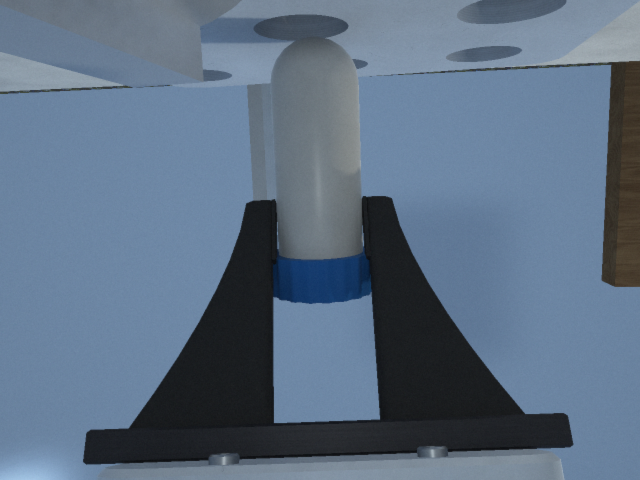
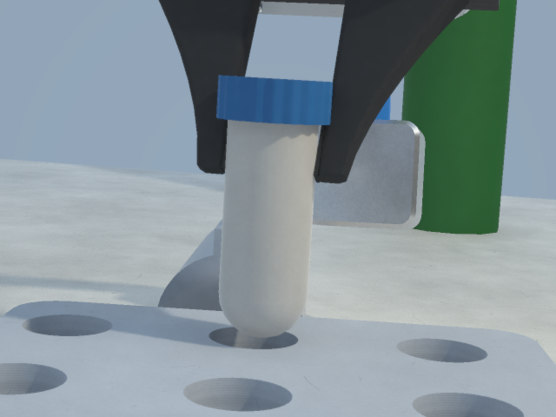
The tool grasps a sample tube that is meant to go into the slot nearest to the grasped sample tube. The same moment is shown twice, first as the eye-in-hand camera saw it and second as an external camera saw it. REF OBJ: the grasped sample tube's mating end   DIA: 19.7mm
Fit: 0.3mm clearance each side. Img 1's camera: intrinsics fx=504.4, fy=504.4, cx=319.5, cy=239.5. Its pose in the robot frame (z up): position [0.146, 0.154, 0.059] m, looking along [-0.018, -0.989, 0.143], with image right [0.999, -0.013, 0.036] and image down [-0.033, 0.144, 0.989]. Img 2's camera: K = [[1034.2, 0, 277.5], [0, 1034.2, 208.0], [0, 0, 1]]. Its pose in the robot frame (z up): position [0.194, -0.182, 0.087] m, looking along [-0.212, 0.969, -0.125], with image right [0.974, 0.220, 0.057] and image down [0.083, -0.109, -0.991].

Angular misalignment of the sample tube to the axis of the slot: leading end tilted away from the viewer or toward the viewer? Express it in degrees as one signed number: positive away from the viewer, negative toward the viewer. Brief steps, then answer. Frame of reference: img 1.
If it were straight, the sample tube would be seen about 76° from end-on
It's seen about 76° from end-on
Its rear end leans 76 - 76 = 0°
=> 0
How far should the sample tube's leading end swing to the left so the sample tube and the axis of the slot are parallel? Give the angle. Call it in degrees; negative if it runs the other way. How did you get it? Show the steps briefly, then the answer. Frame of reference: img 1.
Leading end at (312, 38)
50 mm back along its center line: (321, 261)
If it were straight, that would be at (320, 261)
The difference has a component of 0.6 px to the right
At about 4.26 px/mm, that's 0.6 / 4.26 = 0.1 mm
Its rear end leans asin(0.1 / 50) = 0° that way
=> 0
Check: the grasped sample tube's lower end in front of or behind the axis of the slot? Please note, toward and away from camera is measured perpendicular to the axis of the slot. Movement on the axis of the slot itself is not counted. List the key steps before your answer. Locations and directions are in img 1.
Img 1: leading end at (312, 38), slot at (301, 28)
Img 2: leading end at (260, 335), slot at (253, 337)
Let g be the gap along the axis, d the offset away from img 1's camera, and s the offset to the right in img 1
s ≈ 2.4 mm
In img 1 it looks 2.1 mm out along the axis: 0.97 g + 0.25 d = 2.1
In img 2 it looks 0.5 mm out along the axis: 0.97 g - 0.24 d - 0.06 s = 0.5
Solving: g = 1.4 mm, d = 3.0 mm
=> Behind
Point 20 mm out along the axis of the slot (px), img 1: (304, 124)
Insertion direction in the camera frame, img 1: [-0.04, -0.99, -0.14]
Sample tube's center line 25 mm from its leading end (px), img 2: (267, 224)
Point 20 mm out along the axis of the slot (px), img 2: (258, 250)
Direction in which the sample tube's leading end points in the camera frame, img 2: [-0.06, 0.99, 0.12]
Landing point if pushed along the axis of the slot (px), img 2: (260, 341)
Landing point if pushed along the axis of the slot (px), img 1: (312, 32)
